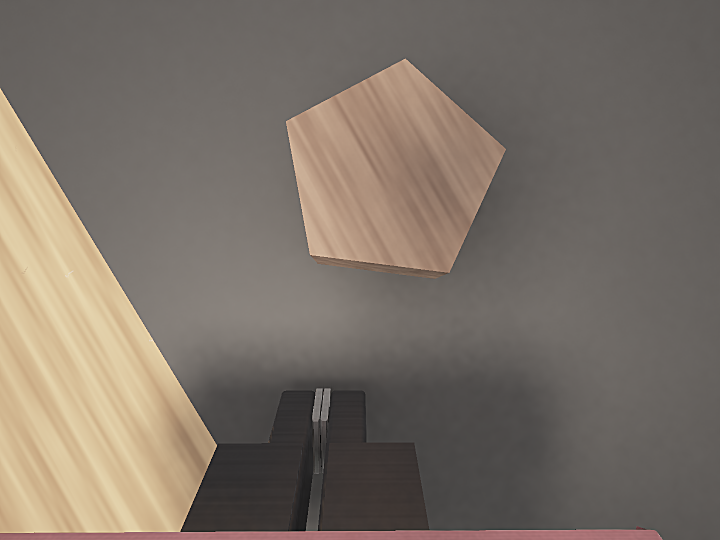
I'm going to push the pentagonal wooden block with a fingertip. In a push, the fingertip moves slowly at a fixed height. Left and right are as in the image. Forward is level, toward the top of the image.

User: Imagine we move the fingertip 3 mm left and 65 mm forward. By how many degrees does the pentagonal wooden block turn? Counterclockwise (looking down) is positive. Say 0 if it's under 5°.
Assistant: -30

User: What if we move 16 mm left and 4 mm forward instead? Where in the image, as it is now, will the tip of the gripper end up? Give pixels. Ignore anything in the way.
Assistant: [267, 400]

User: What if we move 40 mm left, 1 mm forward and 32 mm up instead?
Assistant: [133, 441]

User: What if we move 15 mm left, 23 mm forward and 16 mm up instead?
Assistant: [264, 336]

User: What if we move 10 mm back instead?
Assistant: [324, 450]
